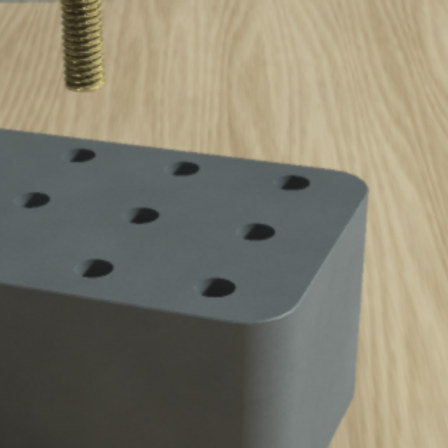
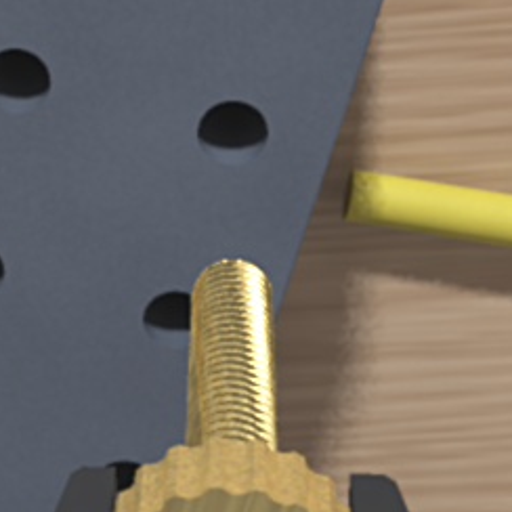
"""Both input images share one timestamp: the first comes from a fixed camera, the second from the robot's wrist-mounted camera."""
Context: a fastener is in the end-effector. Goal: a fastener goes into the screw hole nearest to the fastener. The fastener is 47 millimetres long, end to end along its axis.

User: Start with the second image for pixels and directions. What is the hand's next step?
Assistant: It's lined up and straight, so push it straight in.
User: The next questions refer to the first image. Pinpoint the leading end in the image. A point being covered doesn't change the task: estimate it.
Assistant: [84, 85]
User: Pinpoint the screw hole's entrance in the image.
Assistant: [93, 268]
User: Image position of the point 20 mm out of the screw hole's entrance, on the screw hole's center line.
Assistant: [89, 178]
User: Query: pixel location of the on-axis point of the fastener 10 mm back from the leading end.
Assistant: [82, 33]
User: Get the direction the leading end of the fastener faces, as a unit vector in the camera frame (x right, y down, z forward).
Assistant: [0.05, 0.83, 0.56]
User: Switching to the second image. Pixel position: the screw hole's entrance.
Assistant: [232, 132]
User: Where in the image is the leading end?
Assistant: [232, 292]
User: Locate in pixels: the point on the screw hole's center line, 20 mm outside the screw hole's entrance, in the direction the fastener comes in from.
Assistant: [232, 206]
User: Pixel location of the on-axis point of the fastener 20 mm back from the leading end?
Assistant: [231, 399]
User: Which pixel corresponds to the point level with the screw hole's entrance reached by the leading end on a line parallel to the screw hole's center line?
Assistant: [232, 134]
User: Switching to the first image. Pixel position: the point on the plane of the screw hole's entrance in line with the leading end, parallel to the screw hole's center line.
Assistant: [92, 268]
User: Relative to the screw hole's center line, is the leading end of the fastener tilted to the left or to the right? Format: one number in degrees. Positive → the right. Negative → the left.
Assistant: 0
